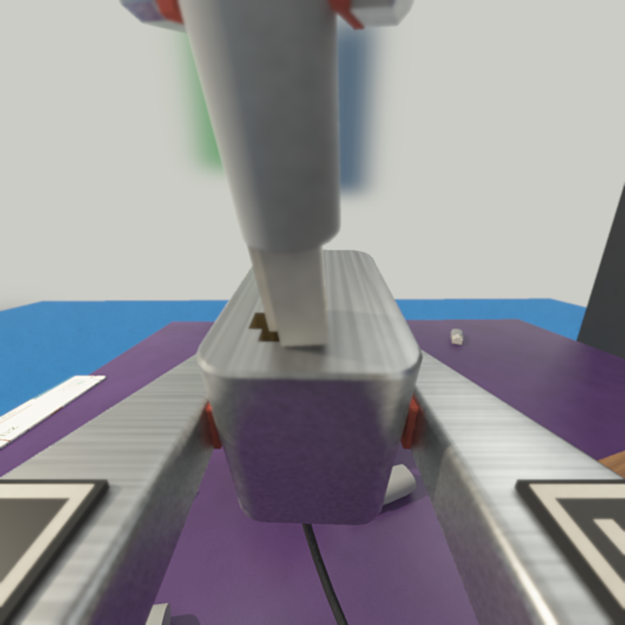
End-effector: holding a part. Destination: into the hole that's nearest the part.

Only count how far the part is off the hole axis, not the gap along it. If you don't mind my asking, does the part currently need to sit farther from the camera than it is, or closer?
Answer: farther
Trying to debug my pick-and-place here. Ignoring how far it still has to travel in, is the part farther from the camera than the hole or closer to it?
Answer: Closer
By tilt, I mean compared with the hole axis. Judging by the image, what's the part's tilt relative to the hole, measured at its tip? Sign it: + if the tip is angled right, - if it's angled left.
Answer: 6°
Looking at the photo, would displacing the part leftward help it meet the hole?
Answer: Yes
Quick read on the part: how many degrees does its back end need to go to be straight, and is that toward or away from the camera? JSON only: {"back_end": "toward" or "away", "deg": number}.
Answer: {"back_end": "away", "deg": 8}
